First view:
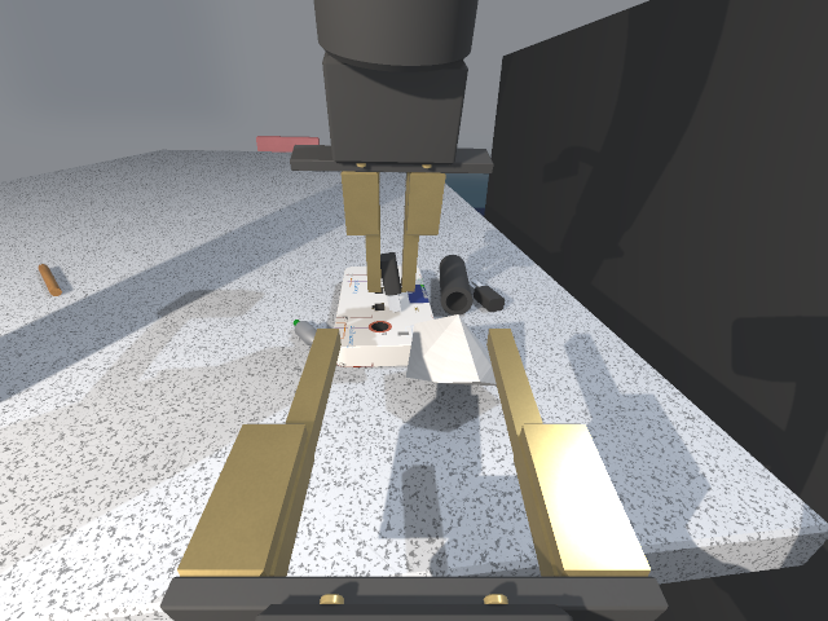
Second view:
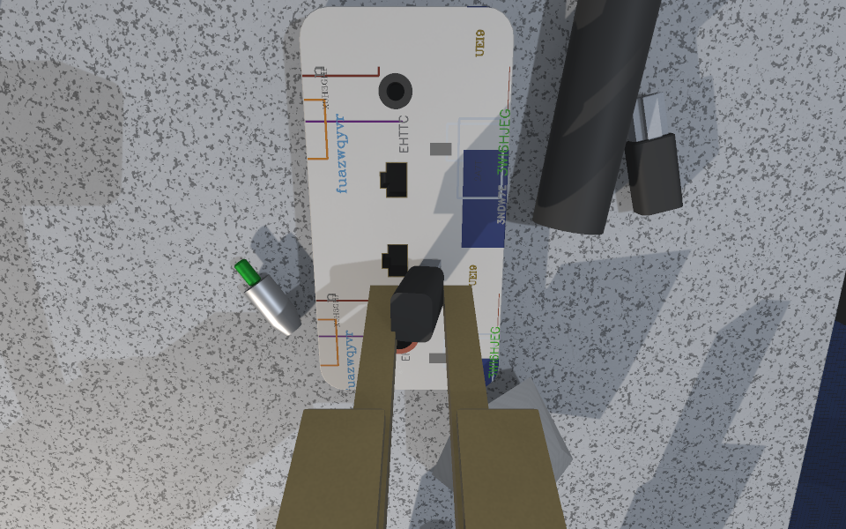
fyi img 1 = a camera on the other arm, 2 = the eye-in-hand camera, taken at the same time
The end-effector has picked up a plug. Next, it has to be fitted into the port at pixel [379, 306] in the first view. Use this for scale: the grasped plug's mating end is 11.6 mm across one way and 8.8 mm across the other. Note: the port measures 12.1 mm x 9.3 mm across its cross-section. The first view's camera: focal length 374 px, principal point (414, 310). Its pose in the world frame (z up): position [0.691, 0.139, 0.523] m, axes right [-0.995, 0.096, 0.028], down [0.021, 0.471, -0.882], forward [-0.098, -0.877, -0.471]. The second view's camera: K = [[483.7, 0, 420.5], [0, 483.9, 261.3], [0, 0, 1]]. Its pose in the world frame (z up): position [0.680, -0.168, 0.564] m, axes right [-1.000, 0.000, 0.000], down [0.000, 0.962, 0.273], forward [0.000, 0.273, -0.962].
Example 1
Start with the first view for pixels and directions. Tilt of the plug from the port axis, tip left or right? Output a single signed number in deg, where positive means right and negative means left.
10

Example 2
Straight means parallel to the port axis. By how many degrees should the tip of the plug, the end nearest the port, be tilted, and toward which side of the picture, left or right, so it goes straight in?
10° to the left

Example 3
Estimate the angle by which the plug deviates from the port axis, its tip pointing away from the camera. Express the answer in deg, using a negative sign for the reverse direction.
1

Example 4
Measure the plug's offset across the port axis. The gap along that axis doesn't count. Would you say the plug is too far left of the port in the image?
No

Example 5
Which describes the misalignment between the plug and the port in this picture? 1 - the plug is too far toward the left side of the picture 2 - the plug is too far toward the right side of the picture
2

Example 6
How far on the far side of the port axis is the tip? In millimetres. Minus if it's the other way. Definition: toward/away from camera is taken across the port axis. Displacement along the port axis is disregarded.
-4.4
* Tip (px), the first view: (396, 308)
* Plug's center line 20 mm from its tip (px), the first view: (392, 284)
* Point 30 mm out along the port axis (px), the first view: (378, 270)
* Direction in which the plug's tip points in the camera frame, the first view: [0.14, 0.86, 0.49]
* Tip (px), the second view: (432, 274)
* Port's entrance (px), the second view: (397, 260)
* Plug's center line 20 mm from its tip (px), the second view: (423, 292)
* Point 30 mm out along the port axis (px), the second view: (393, 286)
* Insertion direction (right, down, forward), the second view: [0.00, -0.27, 0.96]
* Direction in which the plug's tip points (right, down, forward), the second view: [0.17, -0.28, 0.95]
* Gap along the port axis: 1.1 mm
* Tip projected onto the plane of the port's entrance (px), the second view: (432, 273)
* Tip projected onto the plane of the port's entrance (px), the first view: (396, 309)
